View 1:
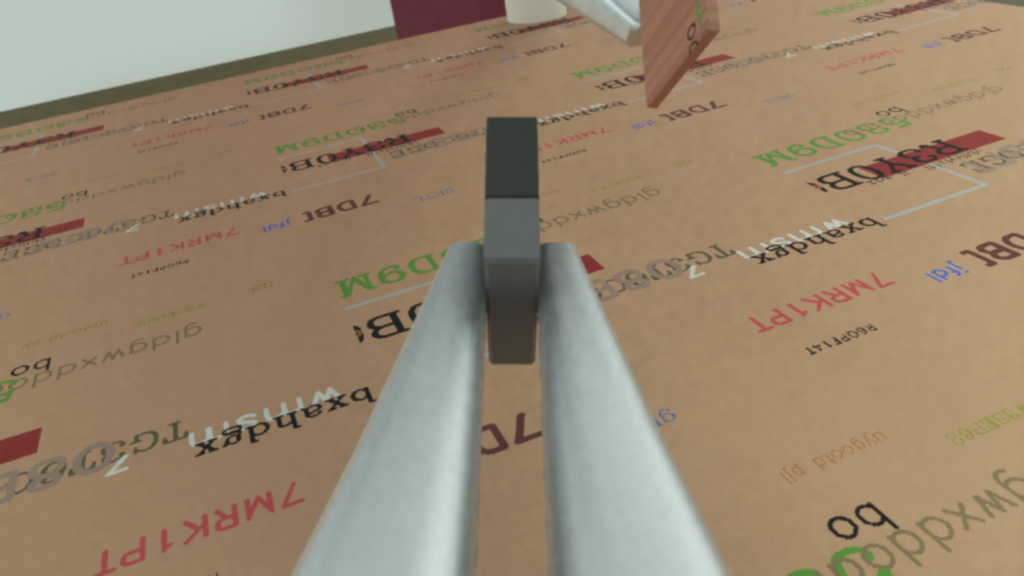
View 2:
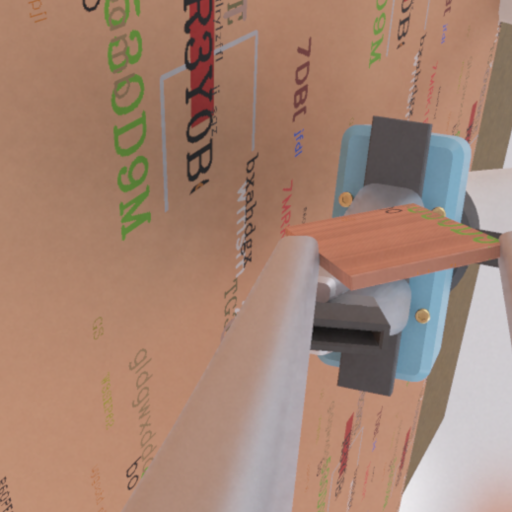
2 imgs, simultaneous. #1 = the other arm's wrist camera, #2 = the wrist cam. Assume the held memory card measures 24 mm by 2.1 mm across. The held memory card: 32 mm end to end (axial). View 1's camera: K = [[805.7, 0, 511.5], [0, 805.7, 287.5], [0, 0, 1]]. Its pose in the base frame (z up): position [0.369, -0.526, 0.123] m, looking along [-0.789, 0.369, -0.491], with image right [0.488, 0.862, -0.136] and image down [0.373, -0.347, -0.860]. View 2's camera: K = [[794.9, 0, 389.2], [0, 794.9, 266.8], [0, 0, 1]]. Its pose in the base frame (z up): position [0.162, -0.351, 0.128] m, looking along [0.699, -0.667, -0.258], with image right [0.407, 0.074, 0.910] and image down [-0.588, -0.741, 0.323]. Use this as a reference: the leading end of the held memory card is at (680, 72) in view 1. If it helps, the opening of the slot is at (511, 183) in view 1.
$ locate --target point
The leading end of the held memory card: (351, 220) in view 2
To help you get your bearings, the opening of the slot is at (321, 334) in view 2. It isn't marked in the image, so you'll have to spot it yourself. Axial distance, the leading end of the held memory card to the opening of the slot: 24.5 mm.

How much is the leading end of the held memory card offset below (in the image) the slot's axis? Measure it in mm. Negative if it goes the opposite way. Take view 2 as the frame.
-28.5

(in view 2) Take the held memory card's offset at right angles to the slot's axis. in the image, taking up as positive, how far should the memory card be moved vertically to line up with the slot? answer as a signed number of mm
-28.5 mm

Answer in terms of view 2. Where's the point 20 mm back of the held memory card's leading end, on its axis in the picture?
(397, 246)

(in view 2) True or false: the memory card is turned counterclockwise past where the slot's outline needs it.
True

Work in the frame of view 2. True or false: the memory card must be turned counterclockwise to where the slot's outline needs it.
False

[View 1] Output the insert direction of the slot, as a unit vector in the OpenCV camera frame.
[0.00, 0.85, -0.53]

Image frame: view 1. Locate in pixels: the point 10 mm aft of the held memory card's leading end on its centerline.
(676, 22)

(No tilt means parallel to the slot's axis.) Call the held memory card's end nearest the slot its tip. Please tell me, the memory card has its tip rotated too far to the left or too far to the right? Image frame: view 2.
Too far to the left.

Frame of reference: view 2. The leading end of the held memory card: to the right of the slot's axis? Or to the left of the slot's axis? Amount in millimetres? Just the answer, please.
3.6 mm right

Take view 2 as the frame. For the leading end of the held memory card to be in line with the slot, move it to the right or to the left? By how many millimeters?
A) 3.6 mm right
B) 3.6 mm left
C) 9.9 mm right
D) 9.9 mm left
B

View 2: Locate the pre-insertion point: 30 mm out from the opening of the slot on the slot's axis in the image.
(336, 386)

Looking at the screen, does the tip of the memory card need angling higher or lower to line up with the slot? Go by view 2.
Lower

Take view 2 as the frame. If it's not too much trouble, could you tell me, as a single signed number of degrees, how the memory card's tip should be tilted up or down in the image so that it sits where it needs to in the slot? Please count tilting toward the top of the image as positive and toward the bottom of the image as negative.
-3°

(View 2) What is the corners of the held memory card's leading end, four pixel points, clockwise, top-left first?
(284, 226), (413, 202), (413, 214), (285, 238)

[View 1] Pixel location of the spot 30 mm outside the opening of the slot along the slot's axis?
(512, 48)

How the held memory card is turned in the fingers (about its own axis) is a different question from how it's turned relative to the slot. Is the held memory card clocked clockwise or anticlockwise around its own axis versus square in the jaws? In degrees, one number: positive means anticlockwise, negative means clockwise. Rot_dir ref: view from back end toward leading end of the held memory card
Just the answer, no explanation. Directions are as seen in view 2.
4

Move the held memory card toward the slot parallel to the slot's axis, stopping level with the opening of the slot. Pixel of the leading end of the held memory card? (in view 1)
(698, 185)

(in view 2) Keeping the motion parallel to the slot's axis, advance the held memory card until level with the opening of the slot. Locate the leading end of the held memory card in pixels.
(336, 200)

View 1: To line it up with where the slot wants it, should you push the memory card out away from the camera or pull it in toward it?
Pull in

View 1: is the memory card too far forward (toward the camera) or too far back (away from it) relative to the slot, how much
too far back, 4.7 mm

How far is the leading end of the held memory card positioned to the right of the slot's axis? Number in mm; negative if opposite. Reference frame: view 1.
28.4
